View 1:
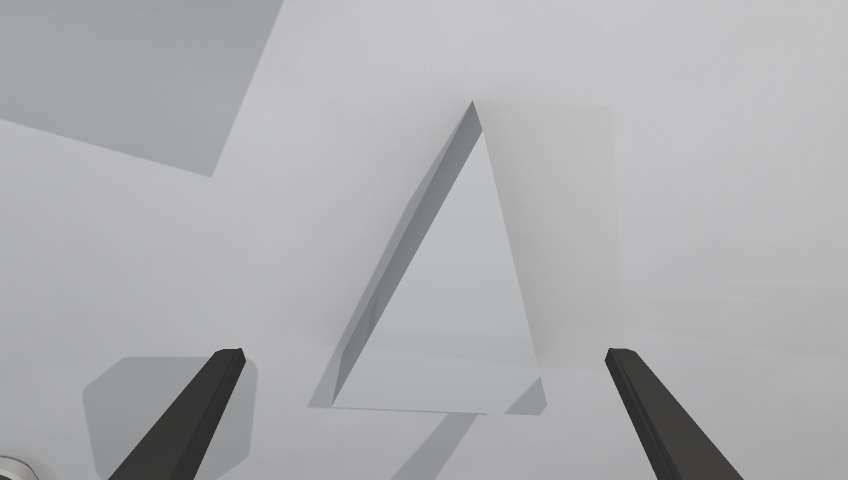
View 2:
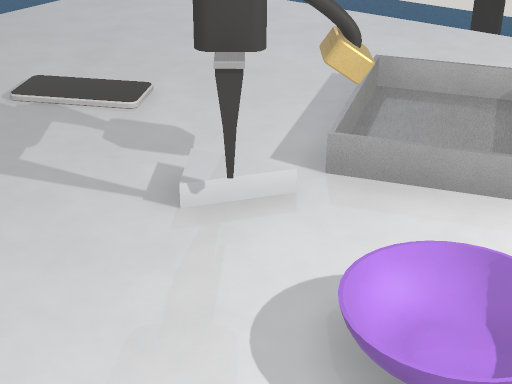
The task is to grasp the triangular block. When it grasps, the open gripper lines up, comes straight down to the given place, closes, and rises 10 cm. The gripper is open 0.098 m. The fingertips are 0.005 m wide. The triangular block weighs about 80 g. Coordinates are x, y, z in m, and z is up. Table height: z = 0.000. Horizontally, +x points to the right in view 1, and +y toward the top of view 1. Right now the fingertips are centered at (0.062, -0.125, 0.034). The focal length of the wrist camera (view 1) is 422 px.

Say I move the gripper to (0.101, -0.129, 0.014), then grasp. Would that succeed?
No.

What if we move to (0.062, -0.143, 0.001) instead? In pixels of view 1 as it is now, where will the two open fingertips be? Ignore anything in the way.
(288, 318) and (561, 317)

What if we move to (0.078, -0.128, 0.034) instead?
(306, 361) and (663, 361)

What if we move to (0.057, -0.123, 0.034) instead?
(226, 350) and (591, 349)

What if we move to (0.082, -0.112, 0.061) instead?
(278, 418) and (769, 418)

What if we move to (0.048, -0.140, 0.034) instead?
(209, 388) and (547, 388)
